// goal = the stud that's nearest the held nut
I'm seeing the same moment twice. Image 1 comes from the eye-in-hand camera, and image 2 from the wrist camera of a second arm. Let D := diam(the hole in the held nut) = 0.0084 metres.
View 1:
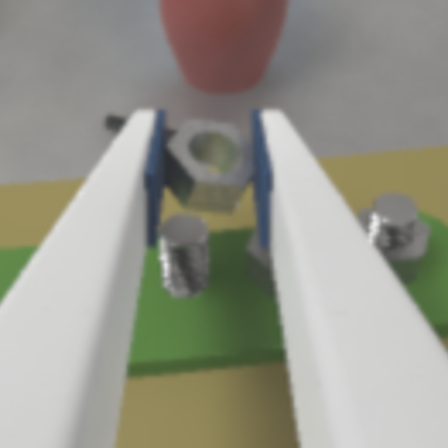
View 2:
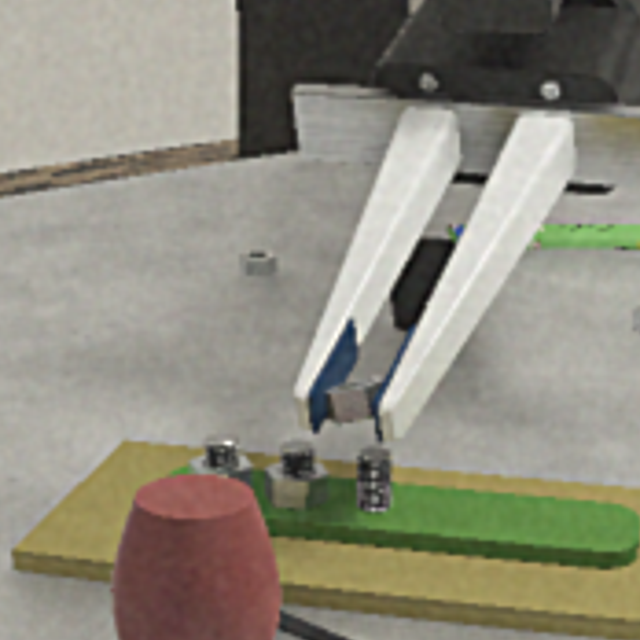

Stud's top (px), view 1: (184, 228)
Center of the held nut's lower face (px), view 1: (202, 181)
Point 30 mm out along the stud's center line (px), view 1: (180, 73)
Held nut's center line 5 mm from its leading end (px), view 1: (212, 159)
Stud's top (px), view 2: (375, 452)
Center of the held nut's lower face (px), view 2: (360, 415)
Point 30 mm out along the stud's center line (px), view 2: (378, 320)
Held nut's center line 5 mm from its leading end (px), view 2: (355, 393)
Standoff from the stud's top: 8.7 mm
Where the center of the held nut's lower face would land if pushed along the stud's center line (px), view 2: (359, 453)
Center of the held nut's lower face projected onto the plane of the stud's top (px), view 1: (203, 222)
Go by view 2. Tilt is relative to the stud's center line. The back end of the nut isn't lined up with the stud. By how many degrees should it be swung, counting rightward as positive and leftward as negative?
+14°
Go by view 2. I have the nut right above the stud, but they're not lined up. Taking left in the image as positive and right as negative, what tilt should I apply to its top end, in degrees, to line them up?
-14°
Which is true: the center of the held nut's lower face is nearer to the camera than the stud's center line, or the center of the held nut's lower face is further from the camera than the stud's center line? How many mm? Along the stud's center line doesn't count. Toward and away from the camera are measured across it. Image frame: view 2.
0.5 mm nearer
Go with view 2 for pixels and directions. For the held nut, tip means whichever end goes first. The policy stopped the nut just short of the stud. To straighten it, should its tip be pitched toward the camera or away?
Its tip should be pitched away from the camera.
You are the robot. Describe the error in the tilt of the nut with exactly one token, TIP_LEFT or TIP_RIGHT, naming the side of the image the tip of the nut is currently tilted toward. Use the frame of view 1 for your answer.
TIP_LEFT
